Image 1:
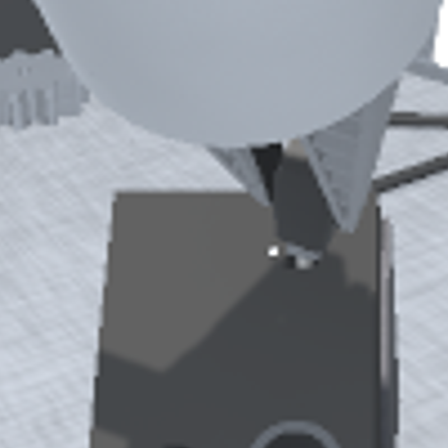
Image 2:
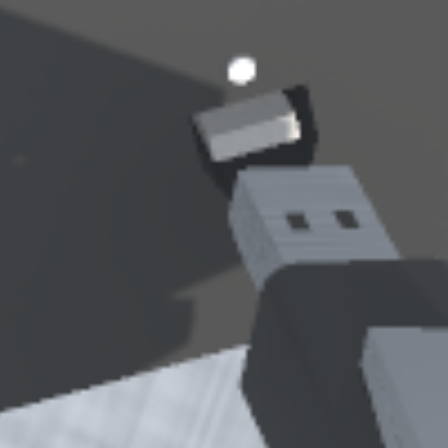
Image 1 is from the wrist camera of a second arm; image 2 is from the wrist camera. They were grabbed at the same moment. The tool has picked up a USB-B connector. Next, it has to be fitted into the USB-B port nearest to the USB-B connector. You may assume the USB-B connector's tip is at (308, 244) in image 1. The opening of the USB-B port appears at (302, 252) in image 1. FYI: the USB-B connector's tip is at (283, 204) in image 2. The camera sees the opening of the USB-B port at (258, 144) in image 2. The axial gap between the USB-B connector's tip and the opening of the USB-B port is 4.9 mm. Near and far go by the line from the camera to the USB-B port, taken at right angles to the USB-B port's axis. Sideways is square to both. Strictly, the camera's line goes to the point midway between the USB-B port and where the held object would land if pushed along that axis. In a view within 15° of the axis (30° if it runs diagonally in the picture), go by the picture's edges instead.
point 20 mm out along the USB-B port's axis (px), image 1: (291, 216)
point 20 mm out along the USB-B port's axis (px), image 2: (351, 314)
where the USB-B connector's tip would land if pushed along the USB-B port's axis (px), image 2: (262, 165)
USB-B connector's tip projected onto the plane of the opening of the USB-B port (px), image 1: (310, 252)

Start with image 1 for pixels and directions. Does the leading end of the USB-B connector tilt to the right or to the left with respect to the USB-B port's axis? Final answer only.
left

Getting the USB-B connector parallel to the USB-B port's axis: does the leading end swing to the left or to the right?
right

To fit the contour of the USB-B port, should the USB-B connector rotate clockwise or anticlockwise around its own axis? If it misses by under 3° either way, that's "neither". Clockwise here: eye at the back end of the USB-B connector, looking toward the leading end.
anticlockwise

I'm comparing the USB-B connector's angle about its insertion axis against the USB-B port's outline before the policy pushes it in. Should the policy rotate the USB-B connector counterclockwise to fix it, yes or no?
Yes.
